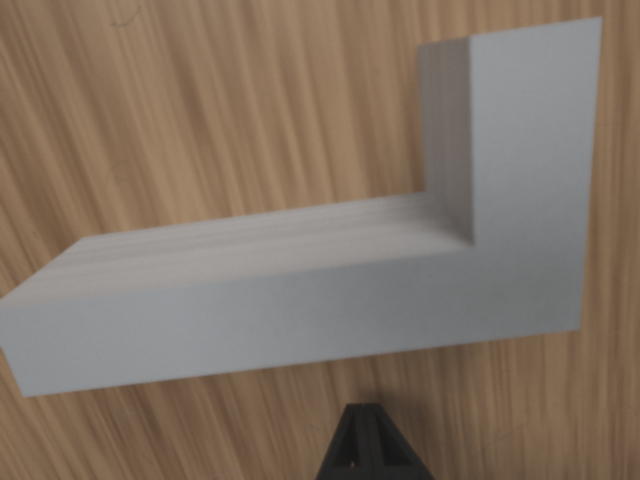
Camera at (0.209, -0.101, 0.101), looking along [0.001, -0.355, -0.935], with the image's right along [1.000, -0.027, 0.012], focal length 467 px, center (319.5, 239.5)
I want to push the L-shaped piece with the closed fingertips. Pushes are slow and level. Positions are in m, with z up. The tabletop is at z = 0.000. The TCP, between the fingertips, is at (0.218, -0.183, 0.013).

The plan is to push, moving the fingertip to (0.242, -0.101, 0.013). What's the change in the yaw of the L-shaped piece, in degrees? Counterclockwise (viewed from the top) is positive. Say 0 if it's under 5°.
38
